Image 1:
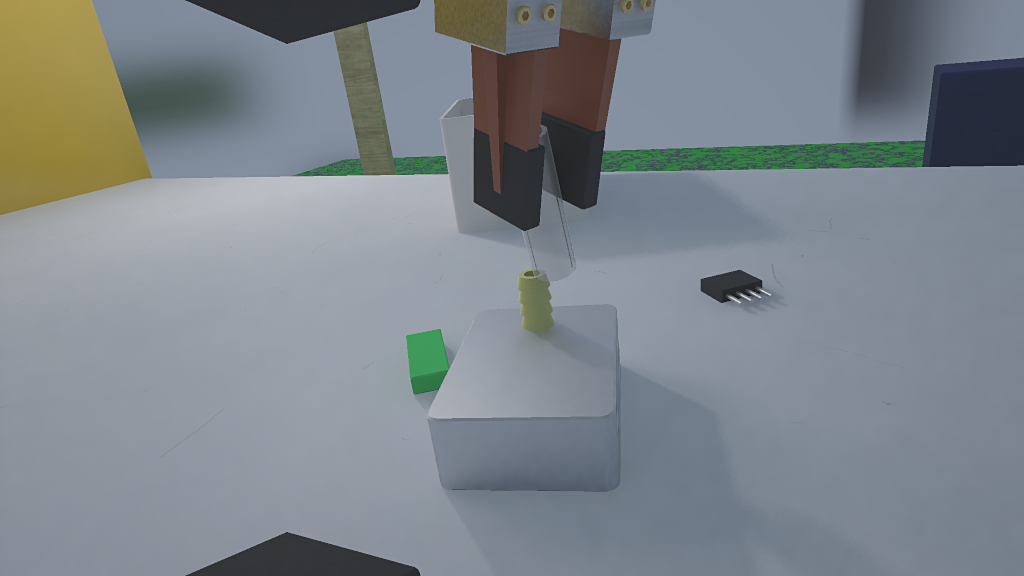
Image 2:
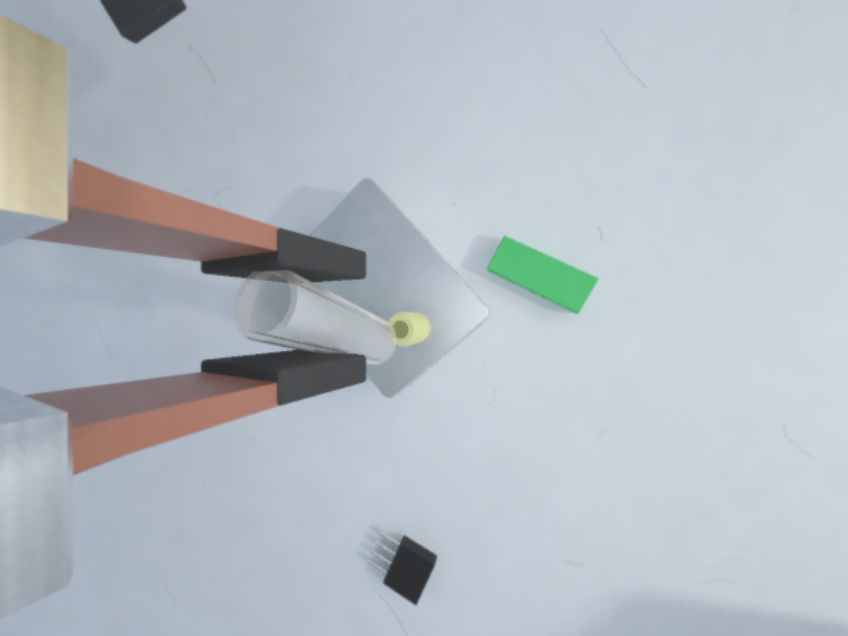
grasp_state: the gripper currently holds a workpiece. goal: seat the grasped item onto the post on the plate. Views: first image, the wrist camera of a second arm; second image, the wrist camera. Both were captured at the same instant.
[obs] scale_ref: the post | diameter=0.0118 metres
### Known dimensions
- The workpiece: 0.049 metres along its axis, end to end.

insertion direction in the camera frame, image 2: [0.25, 0.00, 0.97]
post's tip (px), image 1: [532, 273]
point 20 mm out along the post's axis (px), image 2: [377, 332]
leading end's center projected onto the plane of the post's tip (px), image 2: [377, 341]

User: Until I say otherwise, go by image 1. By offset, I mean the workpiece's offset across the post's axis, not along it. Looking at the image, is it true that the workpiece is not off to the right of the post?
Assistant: No
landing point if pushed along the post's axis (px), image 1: [555, 274]
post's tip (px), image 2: [399, 329]
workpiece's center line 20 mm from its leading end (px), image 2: [343, 330]
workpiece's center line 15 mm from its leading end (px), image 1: [545, 231]
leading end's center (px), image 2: [375, 341]
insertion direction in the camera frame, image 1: [0.12, 0.92, 0.37]

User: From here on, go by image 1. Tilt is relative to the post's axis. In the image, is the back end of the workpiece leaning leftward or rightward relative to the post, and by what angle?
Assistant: Leftward, 6.7°

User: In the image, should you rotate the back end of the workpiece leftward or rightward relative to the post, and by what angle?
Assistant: Rightward, 6.7°
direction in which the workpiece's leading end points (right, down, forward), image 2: [0.32, 0.22, 0.92]

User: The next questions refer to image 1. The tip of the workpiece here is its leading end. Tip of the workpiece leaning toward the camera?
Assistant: No

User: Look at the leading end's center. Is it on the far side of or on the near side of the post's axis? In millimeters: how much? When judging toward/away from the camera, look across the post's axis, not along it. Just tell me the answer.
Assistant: 3.3 mm to the near side

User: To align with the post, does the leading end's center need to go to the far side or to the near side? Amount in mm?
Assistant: 3.3 mm to the far side
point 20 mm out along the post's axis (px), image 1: [525, 218]
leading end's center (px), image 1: [554, 269]

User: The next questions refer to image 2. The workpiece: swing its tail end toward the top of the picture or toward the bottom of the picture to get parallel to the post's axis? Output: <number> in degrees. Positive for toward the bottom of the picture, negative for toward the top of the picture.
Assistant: 13.5

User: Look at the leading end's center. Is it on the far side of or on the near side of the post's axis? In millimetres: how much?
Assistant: 8.2 mm to the far side

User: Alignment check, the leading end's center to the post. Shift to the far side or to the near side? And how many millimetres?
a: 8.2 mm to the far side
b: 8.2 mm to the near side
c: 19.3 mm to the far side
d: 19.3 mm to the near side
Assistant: b
